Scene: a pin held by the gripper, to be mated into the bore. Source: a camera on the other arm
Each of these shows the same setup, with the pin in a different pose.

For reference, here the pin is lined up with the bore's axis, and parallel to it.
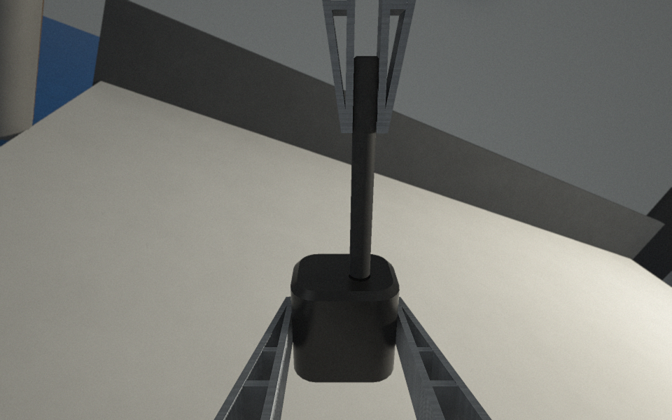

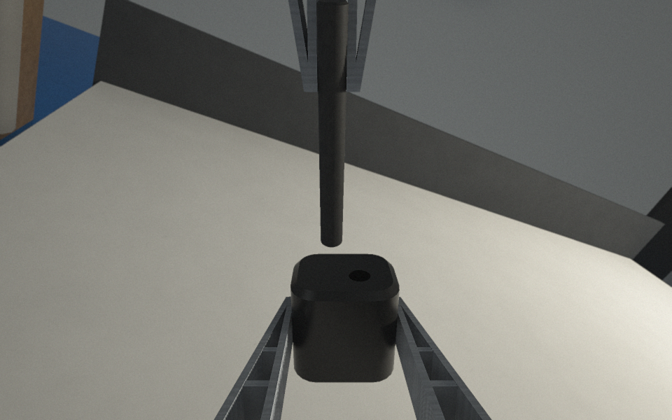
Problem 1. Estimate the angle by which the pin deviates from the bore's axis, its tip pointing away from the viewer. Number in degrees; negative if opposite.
16
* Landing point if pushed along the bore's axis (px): [331, 278]

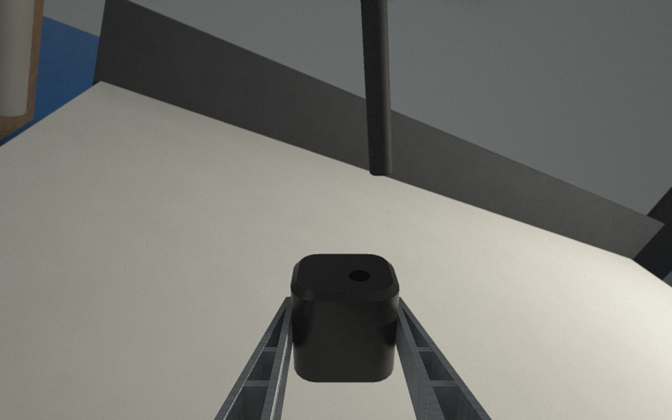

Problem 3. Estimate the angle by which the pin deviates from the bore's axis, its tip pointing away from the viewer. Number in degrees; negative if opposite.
-1
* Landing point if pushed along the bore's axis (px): [376, 276]

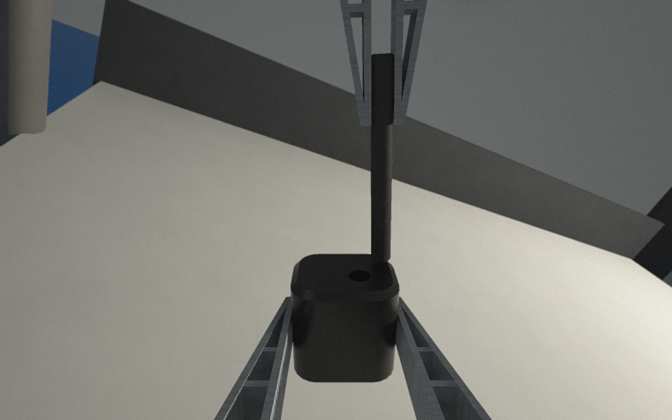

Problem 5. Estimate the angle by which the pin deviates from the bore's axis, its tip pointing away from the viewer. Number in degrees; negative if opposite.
0
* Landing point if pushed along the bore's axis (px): [380, 262]

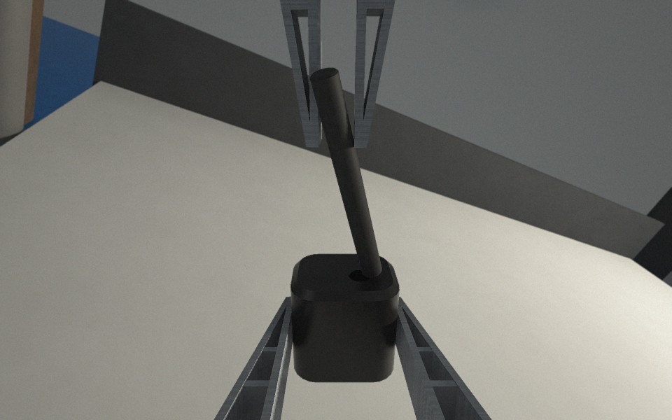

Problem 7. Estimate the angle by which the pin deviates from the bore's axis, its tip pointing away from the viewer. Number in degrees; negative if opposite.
18
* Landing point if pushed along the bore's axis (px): [371, 274]

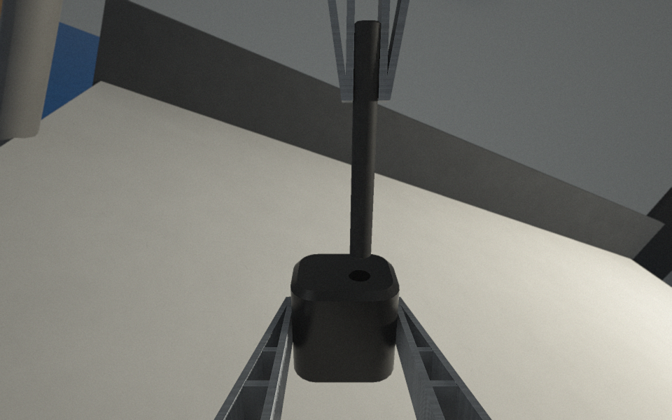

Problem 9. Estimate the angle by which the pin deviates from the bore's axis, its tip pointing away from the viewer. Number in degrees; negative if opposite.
0
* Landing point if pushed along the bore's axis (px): [359, 278]

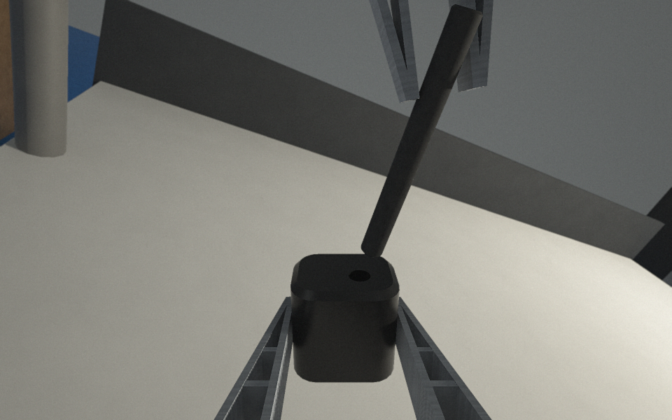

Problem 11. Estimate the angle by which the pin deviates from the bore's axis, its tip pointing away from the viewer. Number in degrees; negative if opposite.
10
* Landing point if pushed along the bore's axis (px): [369, 287]
